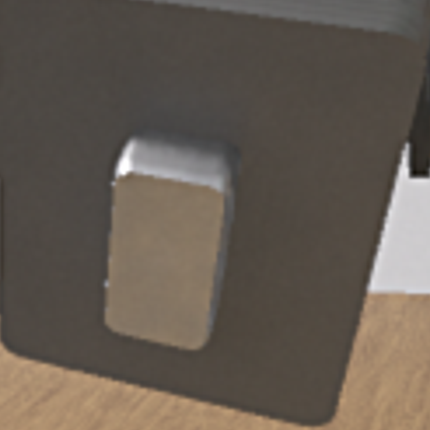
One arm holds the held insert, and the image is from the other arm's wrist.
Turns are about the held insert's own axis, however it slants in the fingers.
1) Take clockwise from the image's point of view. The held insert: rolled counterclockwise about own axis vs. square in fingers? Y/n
no
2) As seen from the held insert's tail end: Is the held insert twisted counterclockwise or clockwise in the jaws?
counterclockwise
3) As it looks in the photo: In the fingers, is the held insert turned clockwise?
yes
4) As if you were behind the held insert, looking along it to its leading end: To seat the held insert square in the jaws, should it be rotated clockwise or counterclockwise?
clockwise
